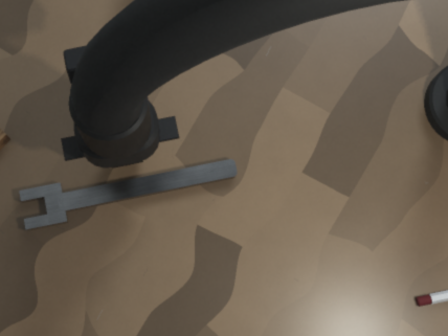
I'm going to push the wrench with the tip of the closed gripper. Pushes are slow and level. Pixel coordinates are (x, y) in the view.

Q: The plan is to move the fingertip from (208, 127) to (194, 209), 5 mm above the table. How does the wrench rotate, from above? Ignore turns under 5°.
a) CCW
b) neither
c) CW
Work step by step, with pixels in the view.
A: In the view, it goes mostly down.
The center of mass is at (120, 191).
The push's line passes right of the center of mass.
Pushing down, right of the center of mass, turns it clockwise.
Answer: c
